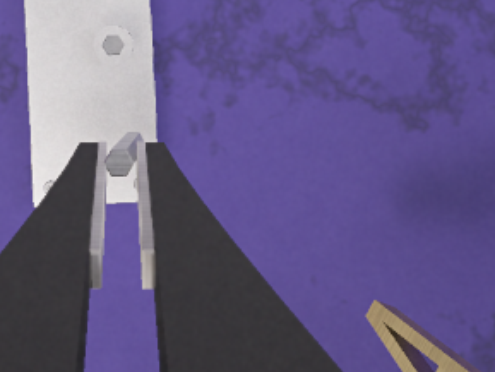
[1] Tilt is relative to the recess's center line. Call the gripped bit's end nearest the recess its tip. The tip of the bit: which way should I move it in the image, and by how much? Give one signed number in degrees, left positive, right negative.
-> 3°
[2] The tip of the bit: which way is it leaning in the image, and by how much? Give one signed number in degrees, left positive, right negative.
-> -3°
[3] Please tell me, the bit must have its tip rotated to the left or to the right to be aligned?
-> To the left.
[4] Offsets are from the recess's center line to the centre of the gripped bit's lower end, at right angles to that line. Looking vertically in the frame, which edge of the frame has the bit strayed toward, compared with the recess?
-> The bottom edge
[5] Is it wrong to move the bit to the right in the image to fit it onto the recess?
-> Yes
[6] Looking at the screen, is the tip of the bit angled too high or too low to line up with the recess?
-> Too low
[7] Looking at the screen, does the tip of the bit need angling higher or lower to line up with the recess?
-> Higher
